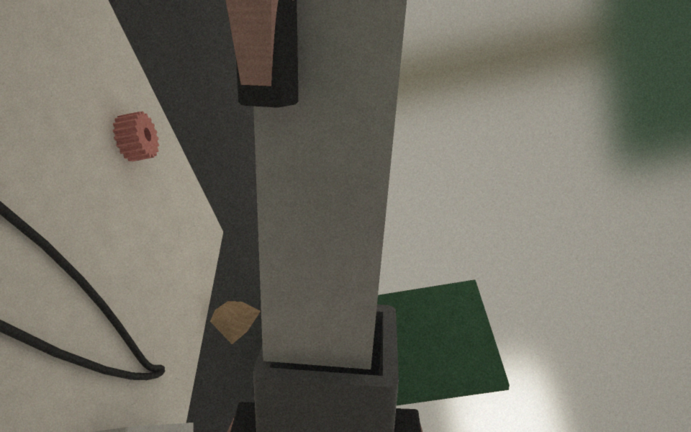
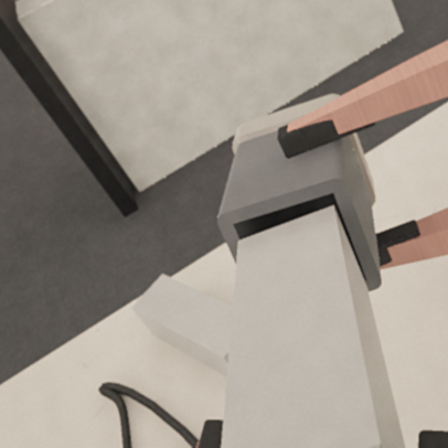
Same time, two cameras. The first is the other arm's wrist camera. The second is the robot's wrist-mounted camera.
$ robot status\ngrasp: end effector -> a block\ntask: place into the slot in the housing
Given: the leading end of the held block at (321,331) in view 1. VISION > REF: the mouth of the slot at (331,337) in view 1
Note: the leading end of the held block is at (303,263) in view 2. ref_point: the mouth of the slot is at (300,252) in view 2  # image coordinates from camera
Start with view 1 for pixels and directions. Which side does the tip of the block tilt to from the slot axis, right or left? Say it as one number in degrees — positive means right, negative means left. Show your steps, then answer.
Tip at (321,331)
50 mm back along its center line: (328,149)
If it were straight, that would be at (324,143)
The difference has a component of 4.0 px right
At about 4.61 px/mm, that's 4.0 / 4.61 = 0.9 mm
Its back end leans asin(0.9 / 50) = 1° that way, so its tip points left
So: -1
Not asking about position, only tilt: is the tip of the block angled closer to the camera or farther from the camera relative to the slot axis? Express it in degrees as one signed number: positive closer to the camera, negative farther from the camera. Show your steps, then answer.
If it were straight, the block would be seen about 54° from end-on
It's seen about 49° from end-on
Its back end leans 54 - 49 = 5° closer to the camera, so its tip points farther from the camera
So: -5
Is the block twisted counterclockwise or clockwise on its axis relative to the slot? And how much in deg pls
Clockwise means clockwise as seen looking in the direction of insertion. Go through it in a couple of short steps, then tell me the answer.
Across its tip, its midline runs from (276,328) to (367,335)
Matched to the slot, that would run from (276,327) to (367,335)
So it's rolled about 1° counterclockwise
So: counterclockwise, 1°
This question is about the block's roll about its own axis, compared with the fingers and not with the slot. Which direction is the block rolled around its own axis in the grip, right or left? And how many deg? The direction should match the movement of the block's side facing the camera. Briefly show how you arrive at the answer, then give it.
Across its tip, its midline runs from (276,328) to (367,335)
Square in the fingers, that would run from (282,318) to (364,346)
So it's rolled about 21° right
So: right, 21°
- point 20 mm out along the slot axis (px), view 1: (333,269)
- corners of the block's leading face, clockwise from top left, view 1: (283,300), (368,306), (367,369), (267,361)
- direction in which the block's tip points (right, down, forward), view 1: [-0.05, 0.89, 0.46]
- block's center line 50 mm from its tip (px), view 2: (315,392)
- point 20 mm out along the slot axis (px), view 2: (298,298)
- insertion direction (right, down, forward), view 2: [0.00, -0.36, 0.93]
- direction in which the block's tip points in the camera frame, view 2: [-0.07, -0.31, 0.95]
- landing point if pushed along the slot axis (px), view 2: (304,260)
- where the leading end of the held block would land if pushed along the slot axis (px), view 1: (321,336)
